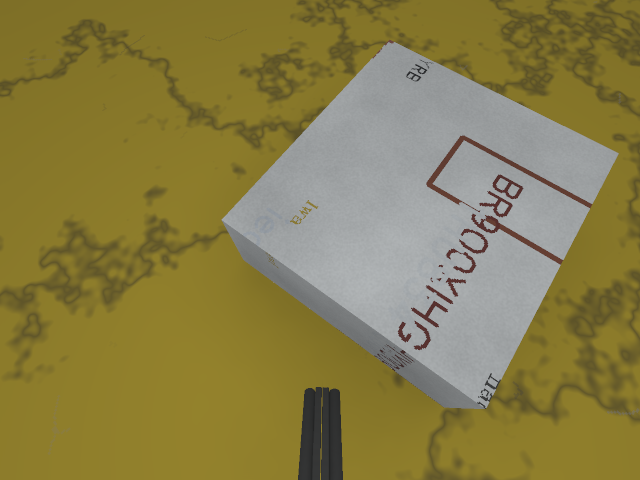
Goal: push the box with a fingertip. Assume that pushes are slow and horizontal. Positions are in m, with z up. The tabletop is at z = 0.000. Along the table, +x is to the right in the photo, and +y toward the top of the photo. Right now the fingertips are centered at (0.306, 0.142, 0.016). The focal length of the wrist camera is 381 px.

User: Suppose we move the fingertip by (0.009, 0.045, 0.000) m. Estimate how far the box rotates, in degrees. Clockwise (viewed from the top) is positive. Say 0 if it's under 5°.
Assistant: 10
